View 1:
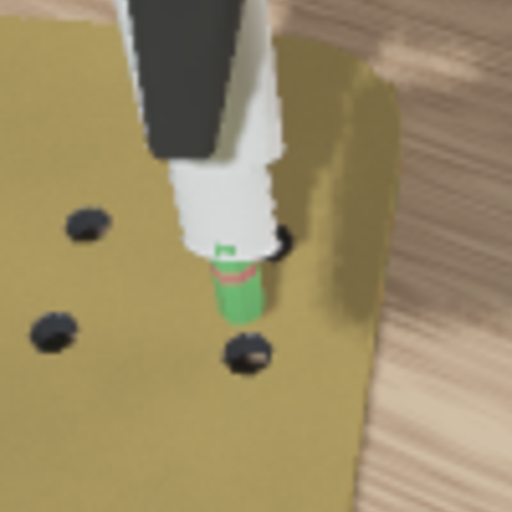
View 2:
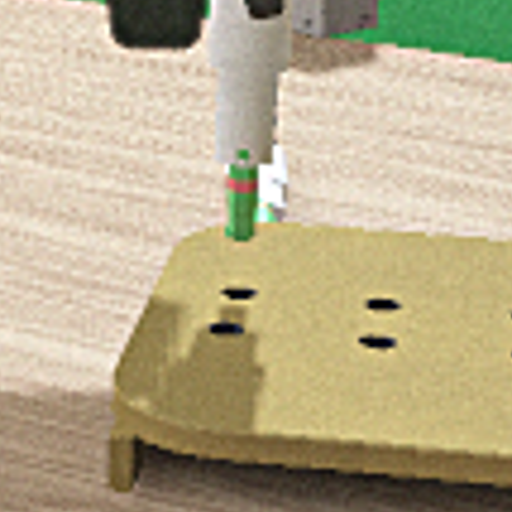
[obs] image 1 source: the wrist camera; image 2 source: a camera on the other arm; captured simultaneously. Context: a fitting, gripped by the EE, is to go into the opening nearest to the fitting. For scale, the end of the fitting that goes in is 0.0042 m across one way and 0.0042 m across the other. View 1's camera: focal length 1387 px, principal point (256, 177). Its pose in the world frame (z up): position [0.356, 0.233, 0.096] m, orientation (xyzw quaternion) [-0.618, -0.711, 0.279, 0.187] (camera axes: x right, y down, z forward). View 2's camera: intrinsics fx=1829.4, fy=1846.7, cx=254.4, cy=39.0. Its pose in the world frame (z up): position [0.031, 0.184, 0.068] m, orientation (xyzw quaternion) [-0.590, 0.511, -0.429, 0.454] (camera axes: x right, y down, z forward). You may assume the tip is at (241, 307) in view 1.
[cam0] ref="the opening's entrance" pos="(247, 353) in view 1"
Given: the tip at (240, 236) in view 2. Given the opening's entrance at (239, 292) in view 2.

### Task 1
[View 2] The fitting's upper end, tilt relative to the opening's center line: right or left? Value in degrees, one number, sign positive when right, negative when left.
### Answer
0
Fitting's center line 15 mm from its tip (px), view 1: (226, 216)
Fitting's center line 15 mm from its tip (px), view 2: (245, 135)
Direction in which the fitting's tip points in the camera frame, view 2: [-0.05, 0.98, 0.22]
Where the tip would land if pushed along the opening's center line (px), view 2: (238, 292)
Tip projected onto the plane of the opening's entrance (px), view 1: (248, 354)
